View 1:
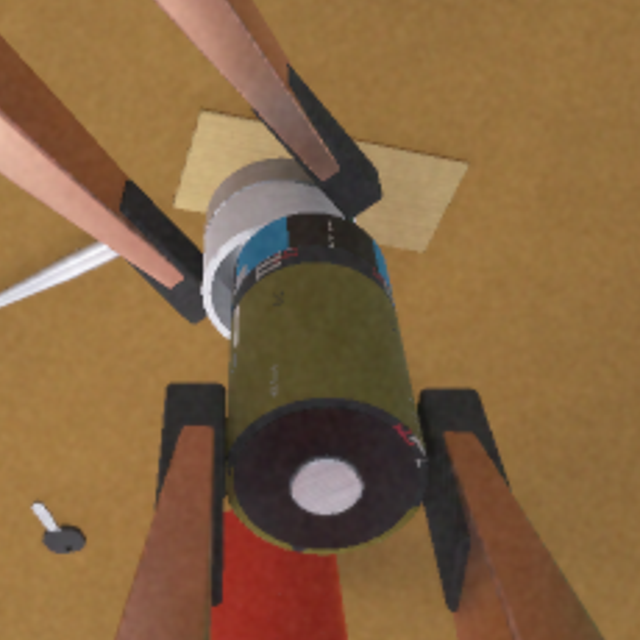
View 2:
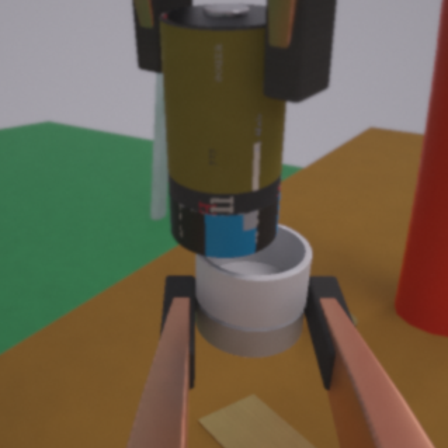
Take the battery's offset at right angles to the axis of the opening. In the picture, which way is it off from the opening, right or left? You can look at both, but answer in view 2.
left

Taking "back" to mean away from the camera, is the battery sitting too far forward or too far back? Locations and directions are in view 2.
too far forward

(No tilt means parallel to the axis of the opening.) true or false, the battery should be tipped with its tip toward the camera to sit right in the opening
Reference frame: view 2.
true

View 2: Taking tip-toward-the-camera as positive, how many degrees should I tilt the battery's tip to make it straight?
4 degrees

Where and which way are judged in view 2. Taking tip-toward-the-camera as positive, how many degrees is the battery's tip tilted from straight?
-4 degrees
